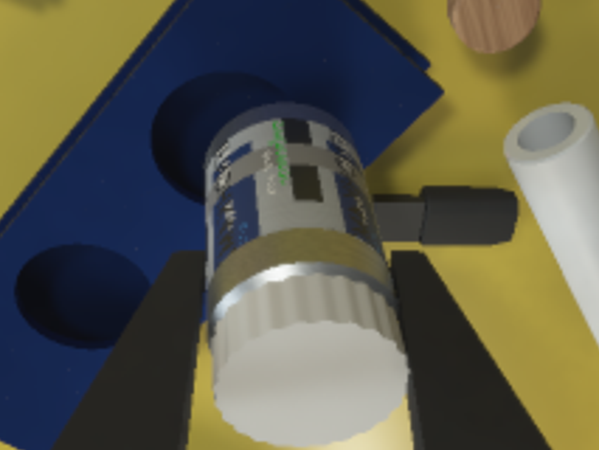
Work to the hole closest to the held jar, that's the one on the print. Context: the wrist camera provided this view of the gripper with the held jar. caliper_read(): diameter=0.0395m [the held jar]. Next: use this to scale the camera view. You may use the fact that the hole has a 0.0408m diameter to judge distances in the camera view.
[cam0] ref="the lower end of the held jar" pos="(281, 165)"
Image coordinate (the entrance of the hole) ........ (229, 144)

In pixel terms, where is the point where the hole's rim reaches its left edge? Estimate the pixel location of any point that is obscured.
(150, 146)

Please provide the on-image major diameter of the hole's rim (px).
156

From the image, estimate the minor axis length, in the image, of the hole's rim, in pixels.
137

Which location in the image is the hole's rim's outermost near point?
(225, 71)

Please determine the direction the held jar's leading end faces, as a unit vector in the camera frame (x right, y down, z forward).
[-0.09, -0.66, 0.75]

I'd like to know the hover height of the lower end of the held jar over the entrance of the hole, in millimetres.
6.4

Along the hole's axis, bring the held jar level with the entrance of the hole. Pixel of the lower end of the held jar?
(280, 153)

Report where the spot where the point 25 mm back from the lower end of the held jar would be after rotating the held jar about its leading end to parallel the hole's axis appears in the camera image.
(286, 220)

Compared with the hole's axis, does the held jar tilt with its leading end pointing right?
No

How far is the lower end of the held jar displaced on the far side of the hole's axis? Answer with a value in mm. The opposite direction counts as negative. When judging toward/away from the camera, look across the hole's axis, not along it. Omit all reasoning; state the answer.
3.1

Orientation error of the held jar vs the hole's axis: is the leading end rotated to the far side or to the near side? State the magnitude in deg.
5° to the near side
